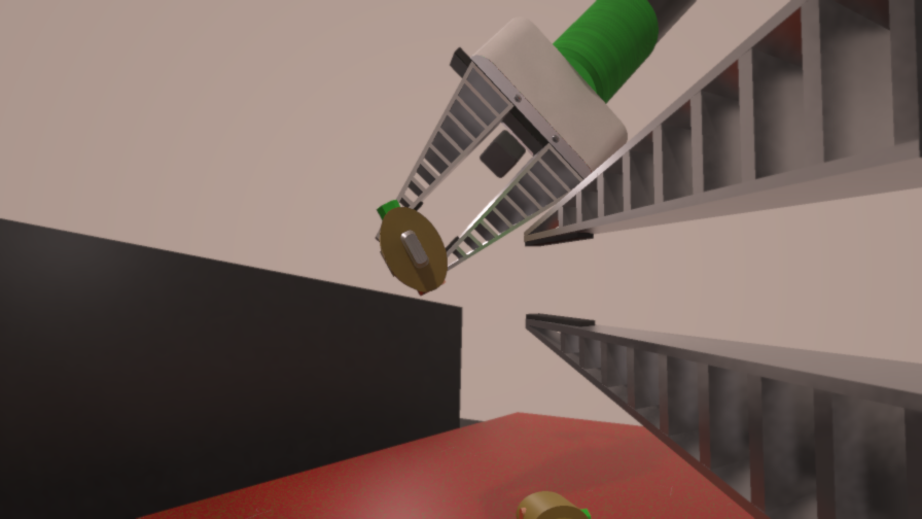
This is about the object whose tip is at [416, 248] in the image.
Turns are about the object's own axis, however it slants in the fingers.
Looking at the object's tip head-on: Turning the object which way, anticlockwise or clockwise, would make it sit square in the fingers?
anticlockwise
